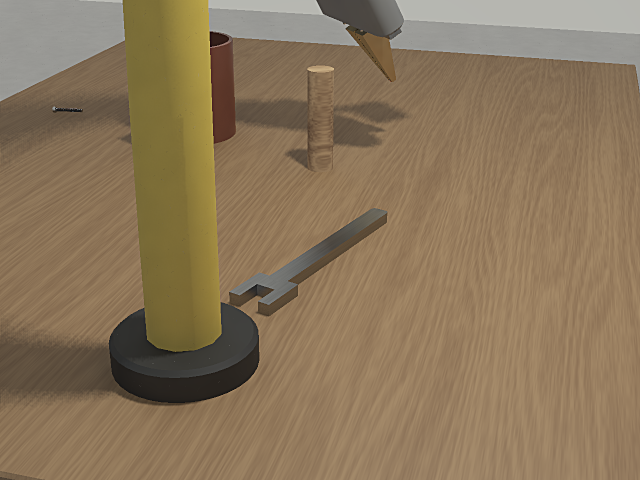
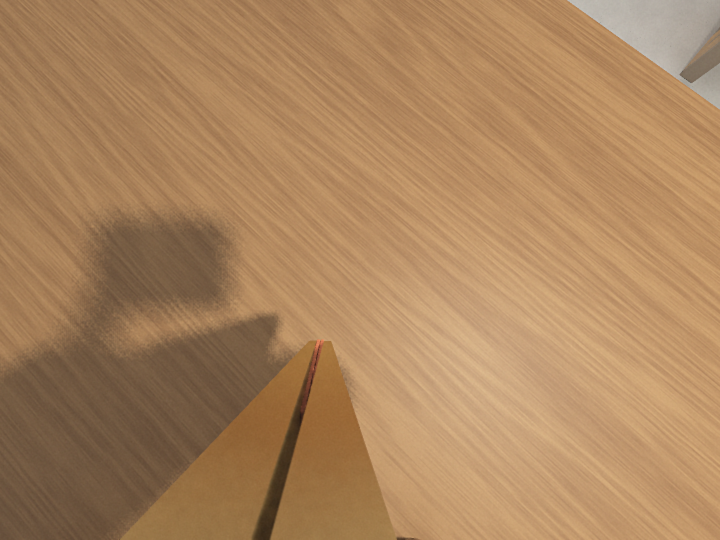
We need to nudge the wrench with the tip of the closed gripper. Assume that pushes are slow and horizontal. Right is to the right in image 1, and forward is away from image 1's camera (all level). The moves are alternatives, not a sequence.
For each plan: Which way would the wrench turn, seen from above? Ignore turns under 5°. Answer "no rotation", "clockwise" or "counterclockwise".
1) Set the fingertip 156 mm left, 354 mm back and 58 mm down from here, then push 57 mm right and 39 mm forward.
counterclockwise
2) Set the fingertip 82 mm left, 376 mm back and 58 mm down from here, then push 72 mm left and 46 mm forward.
clockwise
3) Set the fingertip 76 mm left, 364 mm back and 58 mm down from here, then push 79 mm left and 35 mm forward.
clockwise
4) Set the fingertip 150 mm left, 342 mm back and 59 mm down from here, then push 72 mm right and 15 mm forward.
counterclockwise
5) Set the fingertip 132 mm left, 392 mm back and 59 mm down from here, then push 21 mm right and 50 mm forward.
no rotation
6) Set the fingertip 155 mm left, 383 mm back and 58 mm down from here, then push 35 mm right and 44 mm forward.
no rotation
